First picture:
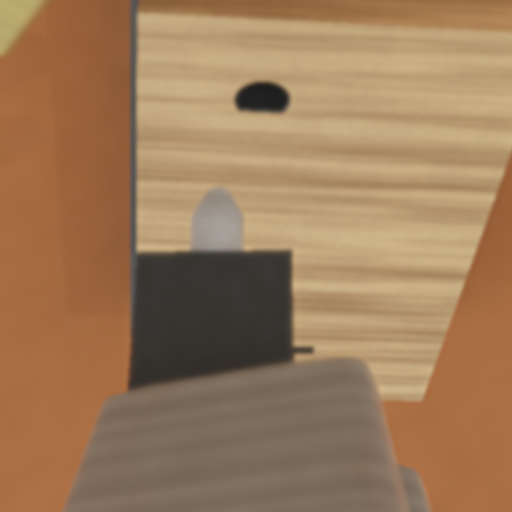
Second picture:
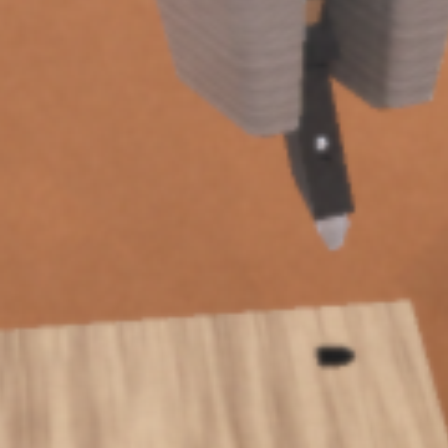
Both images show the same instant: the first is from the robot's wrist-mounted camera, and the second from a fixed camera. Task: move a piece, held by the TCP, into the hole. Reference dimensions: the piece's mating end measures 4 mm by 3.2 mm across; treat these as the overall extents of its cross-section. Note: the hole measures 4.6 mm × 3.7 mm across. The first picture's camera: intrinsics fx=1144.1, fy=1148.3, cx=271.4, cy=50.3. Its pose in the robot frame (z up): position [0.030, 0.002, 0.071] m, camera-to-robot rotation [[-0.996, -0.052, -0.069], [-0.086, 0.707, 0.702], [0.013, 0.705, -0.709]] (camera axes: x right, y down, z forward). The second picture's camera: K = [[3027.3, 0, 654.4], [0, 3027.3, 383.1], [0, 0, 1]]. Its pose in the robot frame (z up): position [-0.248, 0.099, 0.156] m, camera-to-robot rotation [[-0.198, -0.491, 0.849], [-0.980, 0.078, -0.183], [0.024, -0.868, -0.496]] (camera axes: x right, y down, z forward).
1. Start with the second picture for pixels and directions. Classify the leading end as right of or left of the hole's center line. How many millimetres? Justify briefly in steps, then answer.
Leading end at (332, 245), hole at (331, 356)
Gap along the axis ≈ 10.9 mm
Pushed straight in, it lands at (335, 338)
Its miss has a component of 4.7 px right
Scale that way ≈ 9.74 px/mm
Offset = 4.7 / 9.74 = 0.5 mm
=> 0.5 mm right

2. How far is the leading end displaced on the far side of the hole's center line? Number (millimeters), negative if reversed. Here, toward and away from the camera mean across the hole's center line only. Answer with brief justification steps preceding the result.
The second picture: leading end at (332, 245), hole at (331, 356)
The first picture: leading end at (218, 193), hole at (262, 100)
Let g be the gap along the axis, d the offset away from the second picture's camera, and s the offset to the right in the second picture
s ≈ 0.5 mm
In the second picture it looks 11.3 mm out along the axis: 0.87 g + 0.49 d = 11.3
In the first picture it looks -3.5 mm across the axis (right is positive): -0.98 d + 0.18 s = -3.5
Solving: g = 10.9 mm, d = 3.7 mm
=> 3.7

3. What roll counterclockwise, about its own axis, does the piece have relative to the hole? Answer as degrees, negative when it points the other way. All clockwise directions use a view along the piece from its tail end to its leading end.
6

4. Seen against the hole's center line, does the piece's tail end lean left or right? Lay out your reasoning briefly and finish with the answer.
Leading end at (332, 245)
10 mm back along its center line: (316, 158)
If it were straight, that would be at (329, 156)
The difference has a component of 13.7 px left
At about 10.02 px/mm, that's 13.7 / 10.02 = 1.4 mm
Its tail end leans asin(1.4 / 10) = 8° that way, so its leading end points right
=> left

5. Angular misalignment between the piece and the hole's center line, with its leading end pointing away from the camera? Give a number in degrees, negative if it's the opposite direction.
1

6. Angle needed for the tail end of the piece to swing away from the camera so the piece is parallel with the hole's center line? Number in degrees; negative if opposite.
1
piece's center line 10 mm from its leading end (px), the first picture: (215, 312)
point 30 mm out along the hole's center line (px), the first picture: (265, 429)
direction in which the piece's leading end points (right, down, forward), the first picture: [0.00, -0.80, 0.61]
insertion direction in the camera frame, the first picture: [-0.01, -0.71, 0.71]
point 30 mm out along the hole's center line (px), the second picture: (322, 88)
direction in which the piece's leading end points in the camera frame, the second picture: [0.11, 0.85, 0.52]
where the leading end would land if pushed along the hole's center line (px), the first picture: (221, 91)
